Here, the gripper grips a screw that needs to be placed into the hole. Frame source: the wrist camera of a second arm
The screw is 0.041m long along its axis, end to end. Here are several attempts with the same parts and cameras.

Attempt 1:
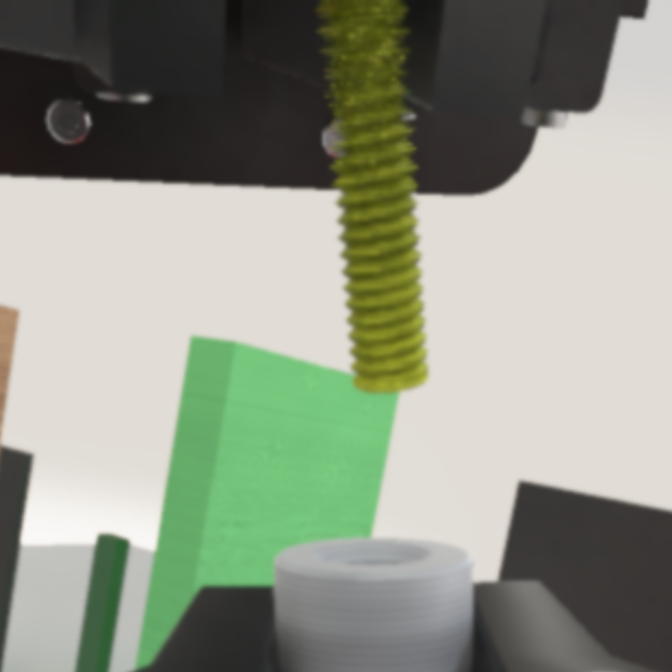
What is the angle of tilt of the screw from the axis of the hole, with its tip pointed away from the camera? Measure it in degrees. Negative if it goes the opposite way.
17

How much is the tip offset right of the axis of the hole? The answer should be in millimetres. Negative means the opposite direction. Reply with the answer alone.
1.4

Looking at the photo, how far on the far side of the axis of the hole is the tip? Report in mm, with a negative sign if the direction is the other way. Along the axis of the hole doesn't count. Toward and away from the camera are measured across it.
-2.0
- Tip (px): (390, 382)

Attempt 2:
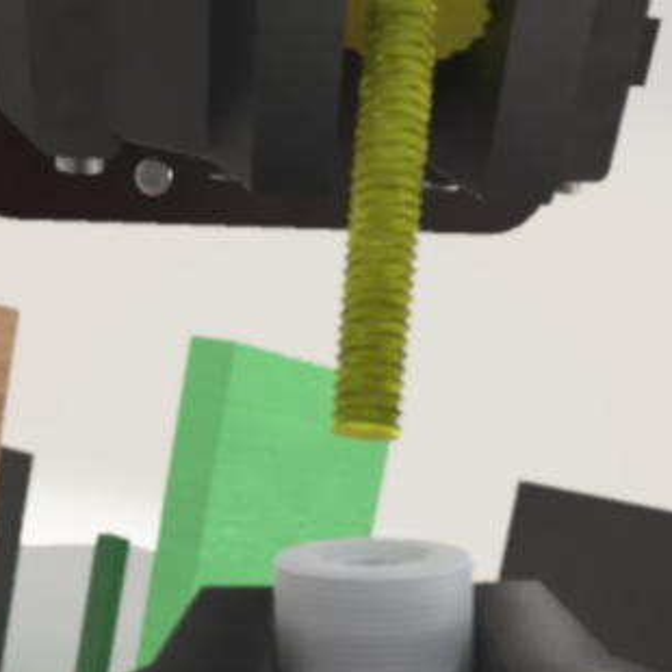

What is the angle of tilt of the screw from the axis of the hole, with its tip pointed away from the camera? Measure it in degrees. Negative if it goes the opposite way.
-11

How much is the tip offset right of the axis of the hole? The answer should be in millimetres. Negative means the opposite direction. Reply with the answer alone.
-0.6

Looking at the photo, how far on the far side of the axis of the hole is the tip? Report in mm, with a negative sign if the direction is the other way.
2.0
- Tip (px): (364, 436)

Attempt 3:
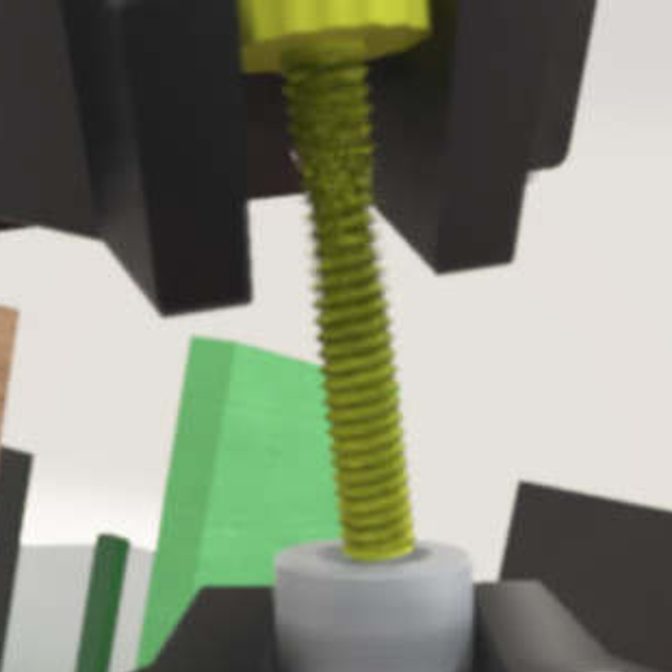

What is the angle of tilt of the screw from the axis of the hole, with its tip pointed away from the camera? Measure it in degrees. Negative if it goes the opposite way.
11

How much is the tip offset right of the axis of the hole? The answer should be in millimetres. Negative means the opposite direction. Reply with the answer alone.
0.5

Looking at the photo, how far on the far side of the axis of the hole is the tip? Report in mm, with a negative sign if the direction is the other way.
-1.6
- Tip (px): (379, 548)

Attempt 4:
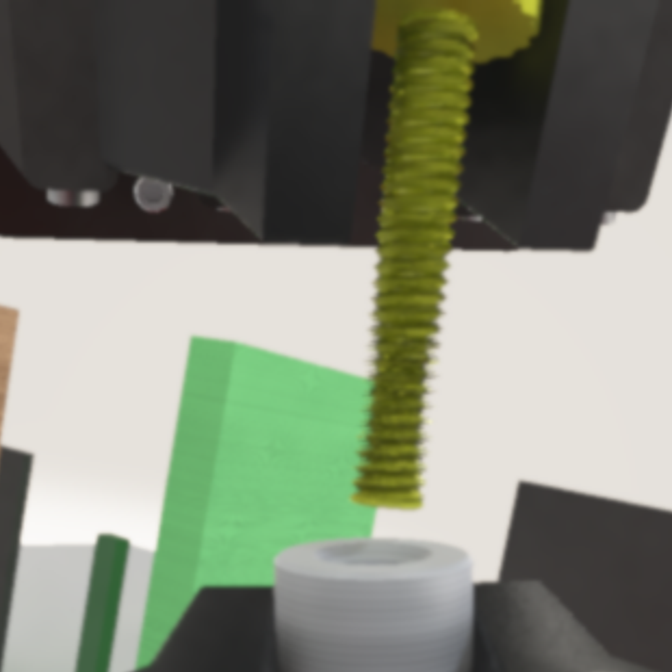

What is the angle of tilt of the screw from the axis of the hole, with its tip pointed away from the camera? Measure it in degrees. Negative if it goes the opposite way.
-1

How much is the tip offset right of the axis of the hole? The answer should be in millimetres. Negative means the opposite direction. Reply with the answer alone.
1.1

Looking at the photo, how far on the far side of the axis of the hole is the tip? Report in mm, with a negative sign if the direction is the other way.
-1.0
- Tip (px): (386, 504)

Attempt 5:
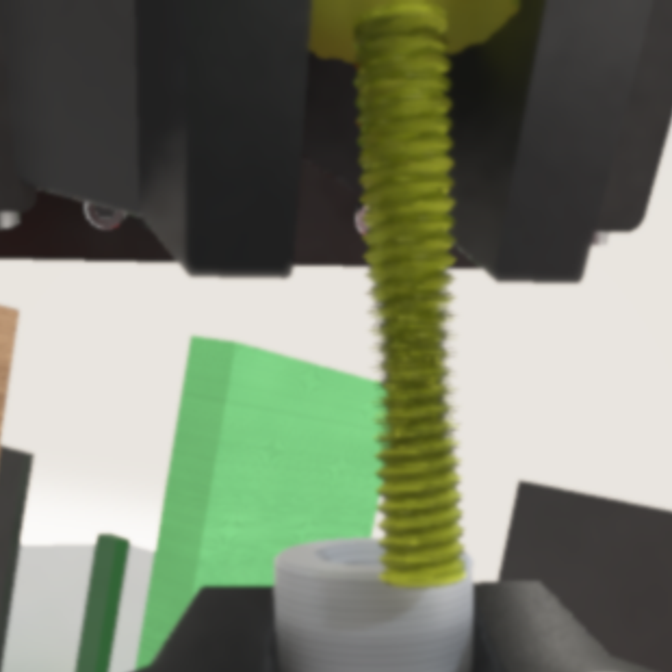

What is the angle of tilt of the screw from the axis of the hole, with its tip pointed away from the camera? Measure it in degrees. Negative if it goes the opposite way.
1

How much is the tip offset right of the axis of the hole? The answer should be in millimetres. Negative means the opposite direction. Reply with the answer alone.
3.7

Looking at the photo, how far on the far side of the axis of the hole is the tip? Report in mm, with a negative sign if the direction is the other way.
-10.7
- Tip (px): (422, 578)
